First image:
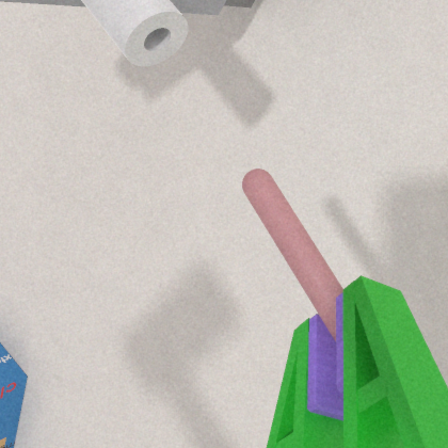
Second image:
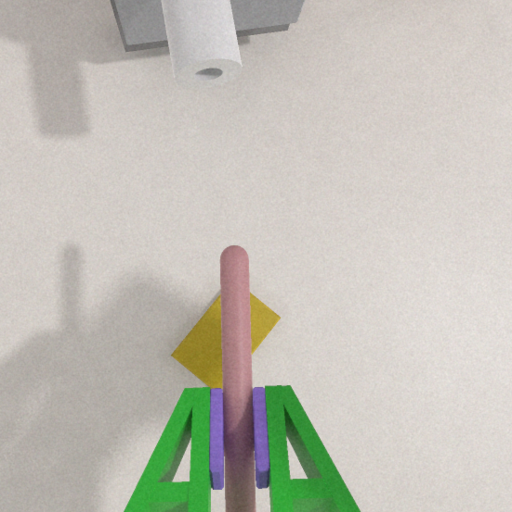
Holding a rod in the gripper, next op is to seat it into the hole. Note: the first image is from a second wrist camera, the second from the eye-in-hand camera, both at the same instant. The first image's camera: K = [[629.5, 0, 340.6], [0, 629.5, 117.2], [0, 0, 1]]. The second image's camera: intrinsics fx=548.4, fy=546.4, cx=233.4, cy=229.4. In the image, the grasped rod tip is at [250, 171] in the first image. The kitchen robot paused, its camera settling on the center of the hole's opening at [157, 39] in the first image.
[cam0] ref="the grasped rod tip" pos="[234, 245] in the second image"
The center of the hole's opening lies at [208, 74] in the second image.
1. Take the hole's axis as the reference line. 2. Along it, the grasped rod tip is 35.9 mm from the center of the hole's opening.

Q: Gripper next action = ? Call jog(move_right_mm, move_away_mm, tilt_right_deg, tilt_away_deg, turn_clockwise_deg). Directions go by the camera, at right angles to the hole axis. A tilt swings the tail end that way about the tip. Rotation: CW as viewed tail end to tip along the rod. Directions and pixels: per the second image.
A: jog(0.8, 2.4, 8, 1, 0)
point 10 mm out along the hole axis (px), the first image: [184, 72]
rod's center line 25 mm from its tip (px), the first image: [326, 293]
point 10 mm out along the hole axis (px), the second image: [216, 120]
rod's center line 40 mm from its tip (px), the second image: [239, 460]
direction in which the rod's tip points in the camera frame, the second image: [-0.02, -0.99, 0.13]
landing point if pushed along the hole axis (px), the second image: [203, 70]
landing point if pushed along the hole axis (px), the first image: [146, 43]
